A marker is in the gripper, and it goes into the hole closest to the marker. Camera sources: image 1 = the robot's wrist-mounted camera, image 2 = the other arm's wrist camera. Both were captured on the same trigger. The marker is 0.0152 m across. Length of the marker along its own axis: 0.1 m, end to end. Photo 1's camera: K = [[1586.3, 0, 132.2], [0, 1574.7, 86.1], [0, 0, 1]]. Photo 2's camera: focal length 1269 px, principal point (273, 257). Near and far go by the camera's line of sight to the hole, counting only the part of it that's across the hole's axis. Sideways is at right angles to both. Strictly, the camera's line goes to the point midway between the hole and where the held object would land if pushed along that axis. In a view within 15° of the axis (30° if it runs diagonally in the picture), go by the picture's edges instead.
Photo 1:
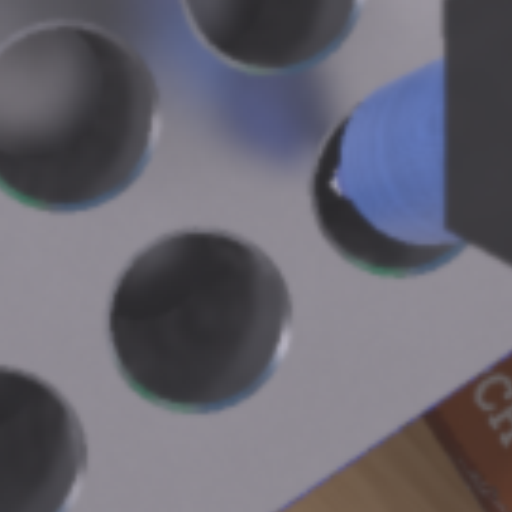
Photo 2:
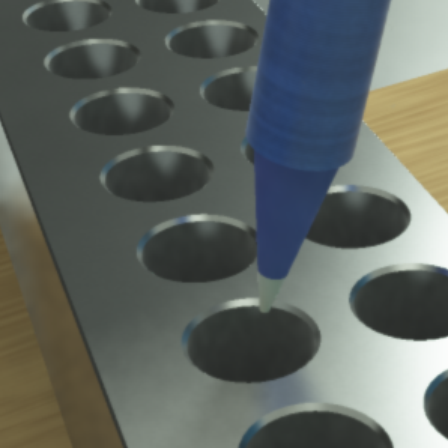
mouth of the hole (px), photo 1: (401, 185)
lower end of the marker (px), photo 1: (339, 183)
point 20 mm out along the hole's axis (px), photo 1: (465, 211)
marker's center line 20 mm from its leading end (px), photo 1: (392, 168)
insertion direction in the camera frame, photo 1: [-0.14, -0.07, 0.99]
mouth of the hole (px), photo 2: (251, 338)
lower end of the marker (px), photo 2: (264, 309)
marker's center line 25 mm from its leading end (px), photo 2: (294, 169)
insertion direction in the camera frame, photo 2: [0.03, 0.83, 0.55]
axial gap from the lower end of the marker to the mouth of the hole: 0 mm
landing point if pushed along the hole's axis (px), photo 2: (264, 311)
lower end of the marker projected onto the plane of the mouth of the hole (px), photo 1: (338, 183)
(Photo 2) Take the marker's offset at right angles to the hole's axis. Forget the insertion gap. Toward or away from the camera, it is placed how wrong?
Too far away from the camera
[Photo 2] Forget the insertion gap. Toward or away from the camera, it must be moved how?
Toward the camera
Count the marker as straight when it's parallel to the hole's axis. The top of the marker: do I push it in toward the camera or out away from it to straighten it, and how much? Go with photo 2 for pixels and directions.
Out away from the camera, 3 degrees
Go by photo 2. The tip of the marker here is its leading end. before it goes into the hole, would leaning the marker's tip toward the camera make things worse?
no
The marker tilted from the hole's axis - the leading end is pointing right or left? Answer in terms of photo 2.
left
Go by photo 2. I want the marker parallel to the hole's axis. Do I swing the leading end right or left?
right
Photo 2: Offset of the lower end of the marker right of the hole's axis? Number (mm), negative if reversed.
2
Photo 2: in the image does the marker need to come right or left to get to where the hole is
left
